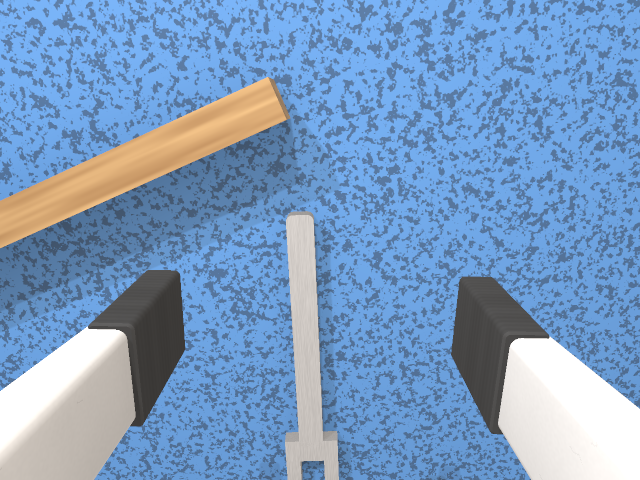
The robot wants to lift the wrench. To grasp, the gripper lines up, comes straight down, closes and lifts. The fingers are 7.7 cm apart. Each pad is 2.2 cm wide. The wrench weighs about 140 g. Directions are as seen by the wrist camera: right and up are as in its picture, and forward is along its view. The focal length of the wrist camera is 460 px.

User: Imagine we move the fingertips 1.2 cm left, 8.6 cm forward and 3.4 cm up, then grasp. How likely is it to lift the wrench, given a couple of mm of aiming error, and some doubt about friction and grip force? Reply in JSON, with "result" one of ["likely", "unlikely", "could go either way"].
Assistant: {"result": "could go either way"}

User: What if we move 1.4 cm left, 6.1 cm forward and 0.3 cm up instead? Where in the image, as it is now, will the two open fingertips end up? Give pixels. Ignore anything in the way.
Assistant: (193, 282) and (377, 286)

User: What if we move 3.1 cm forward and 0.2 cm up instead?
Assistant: (209, 293) and (428, 298)
